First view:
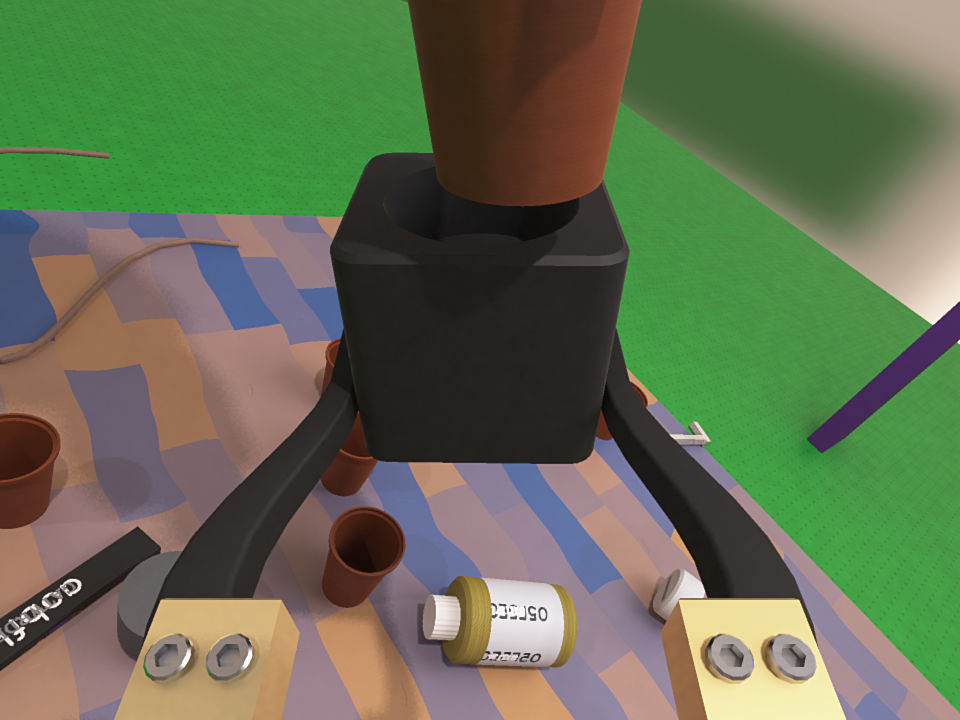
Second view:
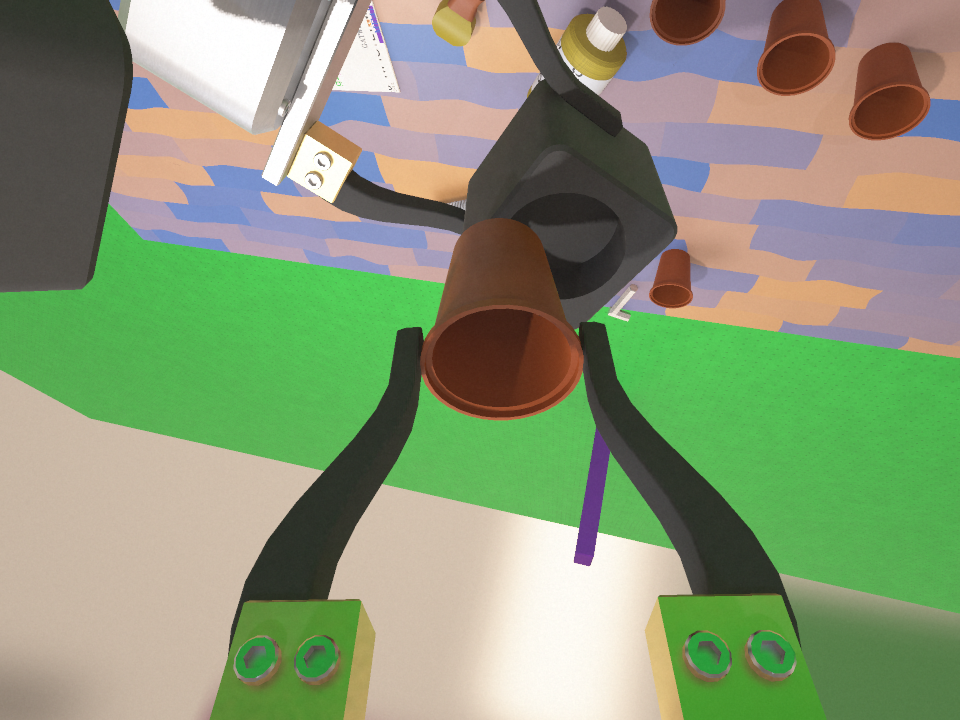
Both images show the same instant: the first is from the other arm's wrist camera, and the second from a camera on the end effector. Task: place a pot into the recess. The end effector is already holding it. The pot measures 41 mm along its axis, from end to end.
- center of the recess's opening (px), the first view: [481, 198]
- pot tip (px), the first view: [519, 172]
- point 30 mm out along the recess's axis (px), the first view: [482, 11]
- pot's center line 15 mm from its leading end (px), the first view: [522, 61]
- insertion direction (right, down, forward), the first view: [0.00, 0.77, 0.64]
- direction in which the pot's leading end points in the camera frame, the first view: [0.02, 0.79, 0.61]
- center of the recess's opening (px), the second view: [561, 250]
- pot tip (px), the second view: [498, 258]
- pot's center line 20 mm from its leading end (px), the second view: [499, 306]
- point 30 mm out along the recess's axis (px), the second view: [568, 318]
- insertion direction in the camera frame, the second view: [0.04, -0.70, 0.71]
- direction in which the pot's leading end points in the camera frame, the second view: [0.01, -0.70, 0.71]
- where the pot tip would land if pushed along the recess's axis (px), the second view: [499, 234]
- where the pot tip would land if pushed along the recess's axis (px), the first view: [516, 244]

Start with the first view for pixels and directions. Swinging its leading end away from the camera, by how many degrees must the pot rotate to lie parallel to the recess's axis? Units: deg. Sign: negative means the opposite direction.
2

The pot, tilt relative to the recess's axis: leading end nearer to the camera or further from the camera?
nearer

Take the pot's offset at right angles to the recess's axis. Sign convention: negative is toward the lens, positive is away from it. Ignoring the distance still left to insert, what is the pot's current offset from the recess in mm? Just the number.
-17.6

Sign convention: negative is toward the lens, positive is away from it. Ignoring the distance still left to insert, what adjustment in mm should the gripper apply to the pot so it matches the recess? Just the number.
17.6

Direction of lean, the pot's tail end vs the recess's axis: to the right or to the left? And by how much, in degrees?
1 degree left

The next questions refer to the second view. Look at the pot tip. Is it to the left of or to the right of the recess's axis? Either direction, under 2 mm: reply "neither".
left

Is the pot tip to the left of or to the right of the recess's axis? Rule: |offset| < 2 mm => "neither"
left
